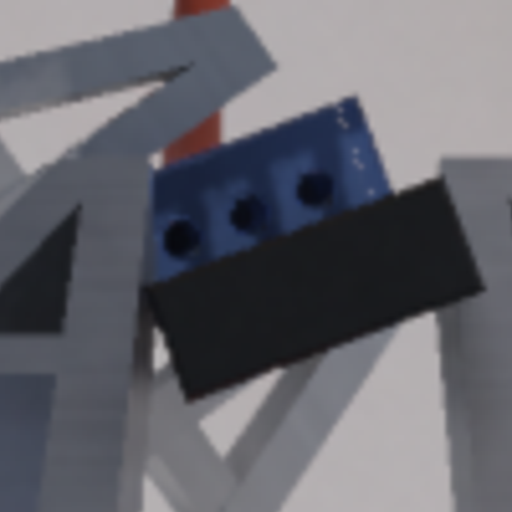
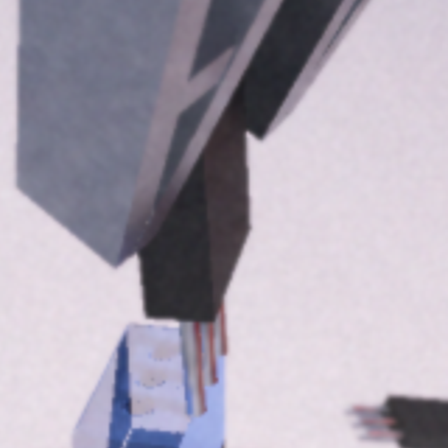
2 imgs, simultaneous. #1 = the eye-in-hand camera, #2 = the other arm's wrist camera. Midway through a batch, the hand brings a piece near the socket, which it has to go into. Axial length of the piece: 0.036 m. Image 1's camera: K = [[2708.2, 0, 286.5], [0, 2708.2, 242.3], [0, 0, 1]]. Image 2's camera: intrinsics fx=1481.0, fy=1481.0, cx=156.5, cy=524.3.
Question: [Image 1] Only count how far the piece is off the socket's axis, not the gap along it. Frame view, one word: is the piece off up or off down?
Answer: down

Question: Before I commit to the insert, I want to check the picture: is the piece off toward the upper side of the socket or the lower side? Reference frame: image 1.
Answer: It's off toward the lower side in the picture.

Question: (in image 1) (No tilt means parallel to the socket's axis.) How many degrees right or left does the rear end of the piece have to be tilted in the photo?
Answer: 3.2° right.

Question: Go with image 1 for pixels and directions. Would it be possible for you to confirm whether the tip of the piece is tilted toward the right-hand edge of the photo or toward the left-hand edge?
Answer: It is tilted toward the right-hand edge.

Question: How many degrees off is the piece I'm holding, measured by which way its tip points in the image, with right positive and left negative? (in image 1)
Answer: 3.2°

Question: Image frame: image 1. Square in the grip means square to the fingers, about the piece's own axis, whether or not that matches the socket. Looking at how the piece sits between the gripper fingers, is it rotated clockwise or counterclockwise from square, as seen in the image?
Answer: Counterclockwise

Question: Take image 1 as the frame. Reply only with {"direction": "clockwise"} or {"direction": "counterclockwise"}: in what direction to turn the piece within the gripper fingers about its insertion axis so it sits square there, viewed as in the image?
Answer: {"direction": "clockwise"}

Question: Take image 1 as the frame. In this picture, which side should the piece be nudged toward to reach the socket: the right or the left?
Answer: It should be nudged toward the left.

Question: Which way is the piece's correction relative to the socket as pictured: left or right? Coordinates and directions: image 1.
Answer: Left

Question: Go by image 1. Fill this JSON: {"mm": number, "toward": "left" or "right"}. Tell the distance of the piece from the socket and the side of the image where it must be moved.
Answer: {"mm": 1.4, "toward": "left"}
